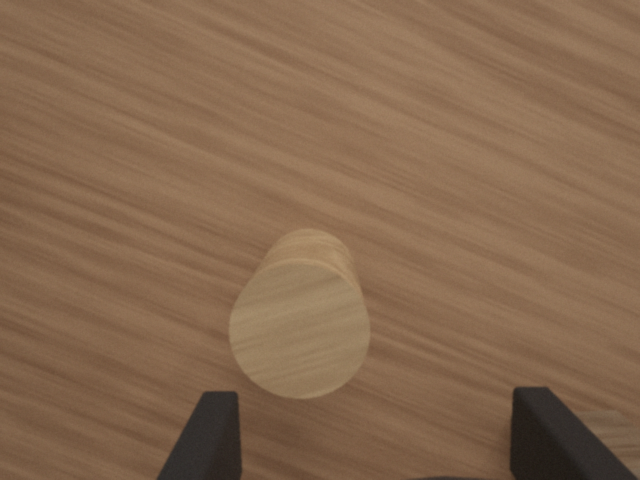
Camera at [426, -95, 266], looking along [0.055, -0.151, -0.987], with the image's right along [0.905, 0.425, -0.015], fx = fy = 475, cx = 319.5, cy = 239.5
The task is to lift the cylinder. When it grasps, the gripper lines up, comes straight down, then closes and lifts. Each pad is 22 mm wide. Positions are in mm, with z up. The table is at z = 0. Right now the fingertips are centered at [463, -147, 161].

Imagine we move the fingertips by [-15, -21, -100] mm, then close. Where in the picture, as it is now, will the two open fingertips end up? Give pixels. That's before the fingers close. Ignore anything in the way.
[230, 333] and [371, 331]

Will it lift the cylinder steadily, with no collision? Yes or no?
Yes

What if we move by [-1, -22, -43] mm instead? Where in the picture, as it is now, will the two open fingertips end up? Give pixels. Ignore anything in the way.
[236, 413] and [427, 410]

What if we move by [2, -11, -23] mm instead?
[245, 420] and [465, 417]

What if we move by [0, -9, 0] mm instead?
[226, 461] and [490, 458]

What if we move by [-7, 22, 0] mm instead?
[252, 342] and [529, 338]
